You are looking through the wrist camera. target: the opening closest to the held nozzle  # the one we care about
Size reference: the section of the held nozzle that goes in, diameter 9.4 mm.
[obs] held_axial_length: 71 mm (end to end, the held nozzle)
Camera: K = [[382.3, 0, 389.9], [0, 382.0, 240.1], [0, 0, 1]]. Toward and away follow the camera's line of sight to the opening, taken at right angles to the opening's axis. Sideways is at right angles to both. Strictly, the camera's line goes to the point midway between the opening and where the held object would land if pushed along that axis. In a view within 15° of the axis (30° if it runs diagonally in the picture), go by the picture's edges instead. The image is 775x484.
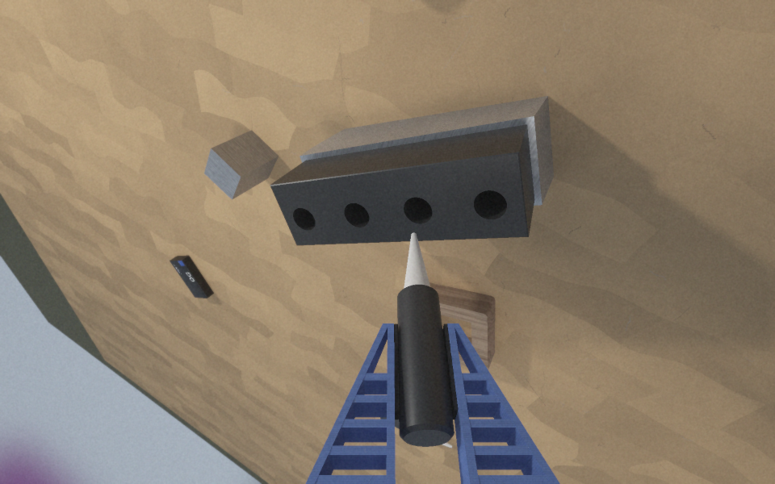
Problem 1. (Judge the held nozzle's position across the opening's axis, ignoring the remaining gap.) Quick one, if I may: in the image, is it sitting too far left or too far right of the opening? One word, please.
right

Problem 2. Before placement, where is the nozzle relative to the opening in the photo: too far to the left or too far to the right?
It's too far to the right.

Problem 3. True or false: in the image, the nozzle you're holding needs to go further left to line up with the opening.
True

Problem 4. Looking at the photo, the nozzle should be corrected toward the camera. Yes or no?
Yes

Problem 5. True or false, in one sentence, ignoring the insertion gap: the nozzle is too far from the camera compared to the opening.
True, it is too far from the camera.

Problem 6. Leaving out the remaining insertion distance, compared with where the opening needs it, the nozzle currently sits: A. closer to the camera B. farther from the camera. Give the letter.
B

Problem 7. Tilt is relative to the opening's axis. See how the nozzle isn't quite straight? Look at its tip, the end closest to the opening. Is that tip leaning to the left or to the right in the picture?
Left

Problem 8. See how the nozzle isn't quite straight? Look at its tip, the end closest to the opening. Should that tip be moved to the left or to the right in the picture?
Right
